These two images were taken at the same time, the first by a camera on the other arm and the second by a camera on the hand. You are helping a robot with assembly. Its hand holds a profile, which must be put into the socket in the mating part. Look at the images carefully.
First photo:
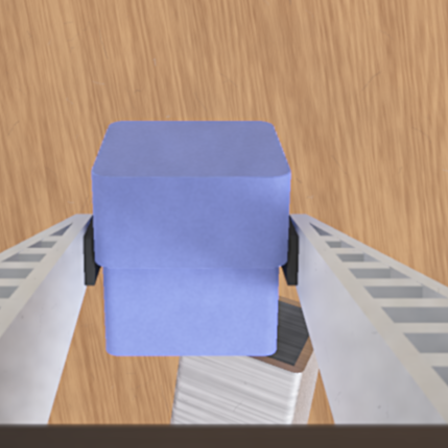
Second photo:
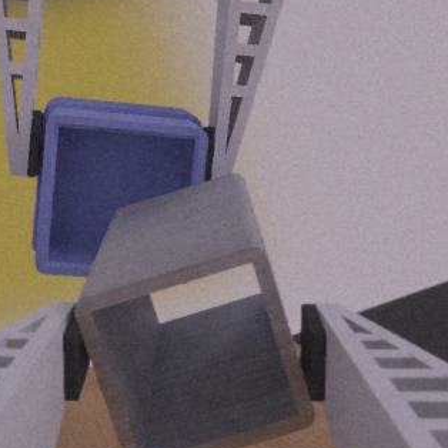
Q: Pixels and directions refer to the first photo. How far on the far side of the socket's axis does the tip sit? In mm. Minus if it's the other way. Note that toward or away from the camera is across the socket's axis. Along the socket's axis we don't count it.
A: 10.0

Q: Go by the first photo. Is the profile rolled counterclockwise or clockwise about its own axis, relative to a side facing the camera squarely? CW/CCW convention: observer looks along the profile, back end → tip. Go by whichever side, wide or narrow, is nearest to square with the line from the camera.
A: counterclockwise

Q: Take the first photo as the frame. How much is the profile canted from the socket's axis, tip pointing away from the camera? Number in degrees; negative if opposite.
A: -1

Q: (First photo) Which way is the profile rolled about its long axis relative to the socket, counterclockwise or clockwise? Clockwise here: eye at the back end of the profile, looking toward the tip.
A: counterclockwise

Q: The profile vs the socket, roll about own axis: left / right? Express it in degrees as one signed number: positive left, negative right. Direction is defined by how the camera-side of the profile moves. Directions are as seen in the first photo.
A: 23

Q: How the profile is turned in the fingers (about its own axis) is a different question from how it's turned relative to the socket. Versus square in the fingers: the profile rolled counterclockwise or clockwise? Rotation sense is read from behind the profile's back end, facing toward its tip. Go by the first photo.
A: counterclockwise

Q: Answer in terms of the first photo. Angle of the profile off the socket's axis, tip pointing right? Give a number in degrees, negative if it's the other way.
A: 7

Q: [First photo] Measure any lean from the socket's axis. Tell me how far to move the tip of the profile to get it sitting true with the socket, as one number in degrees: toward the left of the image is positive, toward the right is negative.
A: 7°
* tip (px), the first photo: (259, 321)
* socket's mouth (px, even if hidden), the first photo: (191, 310)
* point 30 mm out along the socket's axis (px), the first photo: (191, 417)
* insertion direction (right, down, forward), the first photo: [0.00, -0.96, -0.30]
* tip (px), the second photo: (196, 254)
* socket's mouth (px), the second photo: (121, 201)
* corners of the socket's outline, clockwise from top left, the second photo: (58, 127), (196, 140), (182, 272), (47, 262)
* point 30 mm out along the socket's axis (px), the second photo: (128, 226)
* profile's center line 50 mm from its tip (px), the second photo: (196, 325)
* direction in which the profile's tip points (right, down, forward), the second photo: [-0.02, -0.17, 0.98]
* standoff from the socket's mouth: 8.7 mm
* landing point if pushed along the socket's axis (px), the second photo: (192, 246)
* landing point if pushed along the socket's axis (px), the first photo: (260, 290)

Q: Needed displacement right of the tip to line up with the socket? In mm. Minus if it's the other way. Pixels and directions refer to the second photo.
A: -15.9

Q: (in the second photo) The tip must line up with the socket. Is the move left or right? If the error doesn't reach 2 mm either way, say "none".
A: left
